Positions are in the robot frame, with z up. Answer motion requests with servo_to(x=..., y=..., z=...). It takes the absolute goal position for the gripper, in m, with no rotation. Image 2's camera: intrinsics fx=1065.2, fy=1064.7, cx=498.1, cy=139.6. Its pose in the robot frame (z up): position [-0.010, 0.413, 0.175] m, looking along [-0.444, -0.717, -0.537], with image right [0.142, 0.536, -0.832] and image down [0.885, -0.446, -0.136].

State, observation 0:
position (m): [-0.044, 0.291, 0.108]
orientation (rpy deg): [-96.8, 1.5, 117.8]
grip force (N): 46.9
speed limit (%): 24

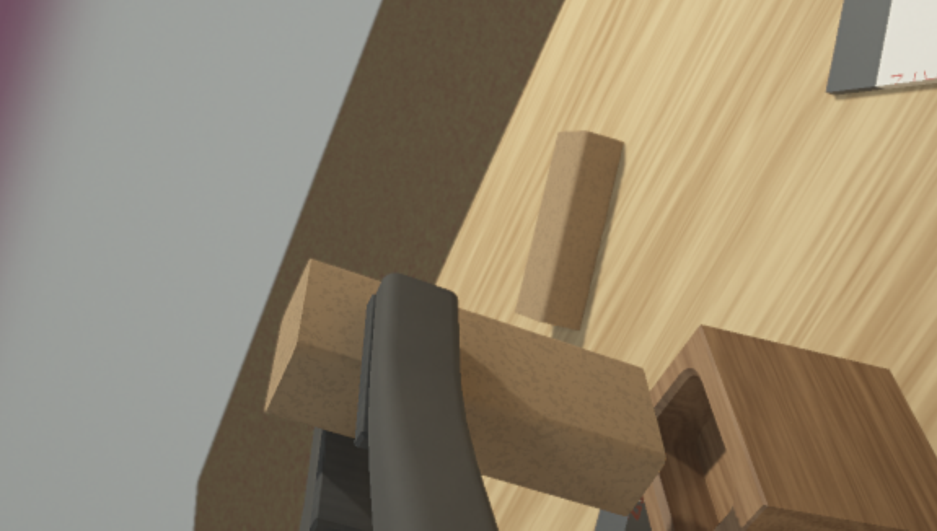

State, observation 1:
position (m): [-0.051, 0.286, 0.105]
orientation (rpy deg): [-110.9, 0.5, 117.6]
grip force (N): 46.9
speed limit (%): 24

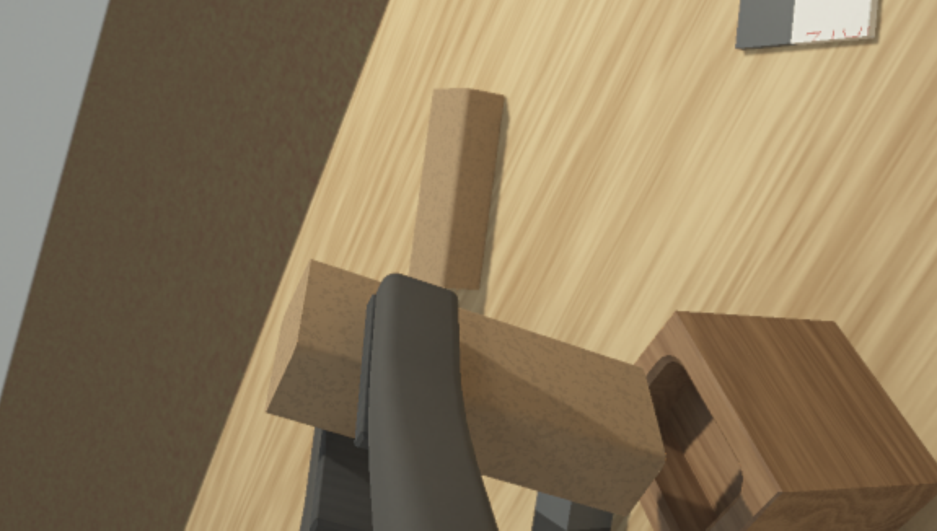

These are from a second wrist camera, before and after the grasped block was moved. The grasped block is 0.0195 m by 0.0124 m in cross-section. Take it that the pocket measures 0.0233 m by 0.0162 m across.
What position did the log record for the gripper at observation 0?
[-0.044, 0.291, 0.108]
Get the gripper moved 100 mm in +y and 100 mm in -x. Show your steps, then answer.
Now at [-0.051, 0.286, 0.105]
Move by [-0.100, 0.100, 0.000]
x: -0.051 - 0.100 = -0.151
y: 0.286 + 0.100 = 0.386
z: 0.105 + 0.000 = 0.105
Answer: servo_to(x=-0.151, y=0.386, z=0.105)
